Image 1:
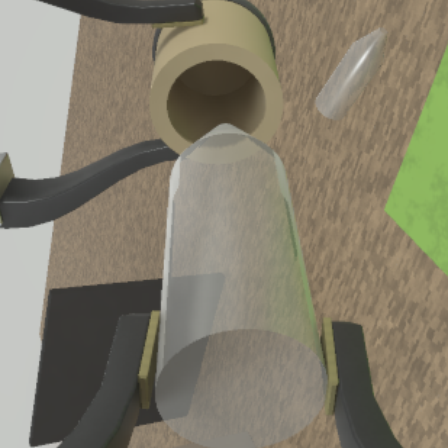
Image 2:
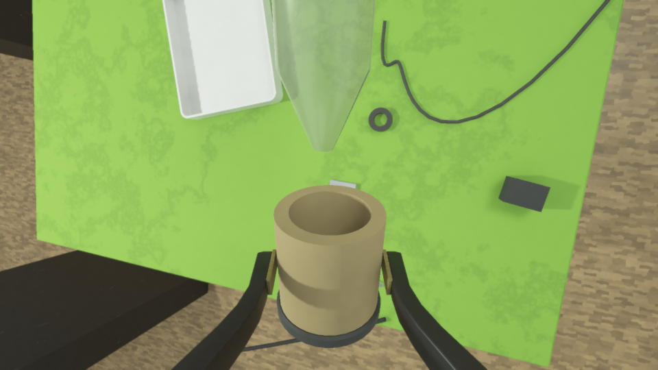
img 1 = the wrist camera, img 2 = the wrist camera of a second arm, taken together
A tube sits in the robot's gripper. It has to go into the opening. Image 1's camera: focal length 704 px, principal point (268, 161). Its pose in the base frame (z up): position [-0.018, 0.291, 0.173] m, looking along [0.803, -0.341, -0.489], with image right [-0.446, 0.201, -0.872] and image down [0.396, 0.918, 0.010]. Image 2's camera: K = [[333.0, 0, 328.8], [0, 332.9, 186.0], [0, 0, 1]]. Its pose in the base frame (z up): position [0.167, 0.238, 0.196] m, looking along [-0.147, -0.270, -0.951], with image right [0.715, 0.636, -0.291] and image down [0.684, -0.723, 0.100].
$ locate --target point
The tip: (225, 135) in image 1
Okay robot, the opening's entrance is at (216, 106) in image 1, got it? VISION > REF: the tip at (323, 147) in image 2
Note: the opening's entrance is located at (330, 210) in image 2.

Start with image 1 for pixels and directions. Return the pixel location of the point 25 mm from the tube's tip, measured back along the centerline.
(228, 183)
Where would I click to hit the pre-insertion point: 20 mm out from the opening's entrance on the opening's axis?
(218, 137)
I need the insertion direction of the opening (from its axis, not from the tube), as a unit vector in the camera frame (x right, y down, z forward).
[-0.08, -0.50, 0.86]
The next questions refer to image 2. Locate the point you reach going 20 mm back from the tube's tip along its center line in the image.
(323, 87)
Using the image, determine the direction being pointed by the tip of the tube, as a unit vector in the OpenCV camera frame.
[-0.01, 0.88, 0.47]
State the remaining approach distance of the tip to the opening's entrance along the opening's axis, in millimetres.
24 mm
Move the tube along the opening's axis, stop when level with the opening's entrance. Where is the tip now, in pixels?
(322, 207)
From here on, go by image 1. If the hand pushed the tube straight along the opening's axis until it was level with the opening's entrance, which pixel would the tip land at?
(223, 98)
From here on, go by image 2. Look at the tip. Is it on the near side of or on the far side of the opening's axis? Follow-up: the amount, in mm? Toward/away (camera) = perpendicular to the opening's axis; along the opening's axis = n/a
2 mm to the far side
